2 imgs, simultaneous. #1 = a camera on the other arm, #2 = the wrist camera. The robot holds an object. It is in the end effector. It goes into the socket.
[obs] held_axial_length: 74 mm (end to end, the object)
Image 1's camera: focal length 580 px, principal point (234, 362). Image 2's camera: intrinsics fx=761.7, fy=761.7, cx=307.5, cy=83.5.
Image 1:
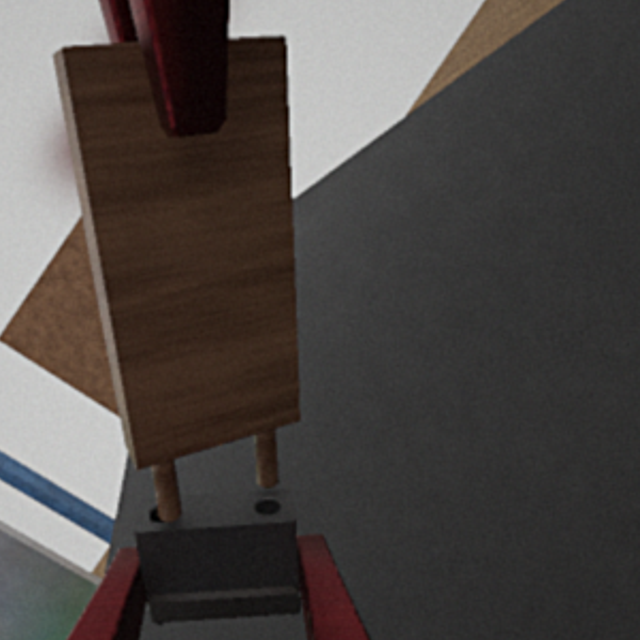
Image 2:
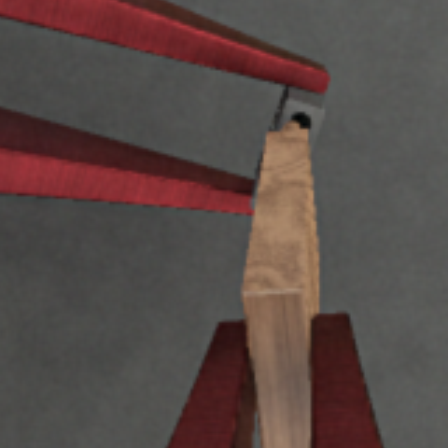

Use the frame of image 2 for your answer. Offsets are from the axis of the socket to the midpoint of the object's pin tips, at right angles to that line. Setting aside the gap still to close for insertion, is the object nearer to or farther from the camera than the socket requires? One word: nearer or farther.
farther

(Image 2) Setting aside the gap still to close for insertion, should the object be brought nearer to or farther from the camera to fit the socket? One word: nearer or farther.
nearer

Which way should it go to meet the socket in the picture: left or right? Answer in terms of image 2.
Left

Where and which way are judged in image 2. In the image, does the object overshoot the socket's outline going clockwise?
No.

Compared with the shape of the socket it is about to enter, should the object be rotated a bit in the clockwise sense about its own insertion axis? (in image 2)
Yes
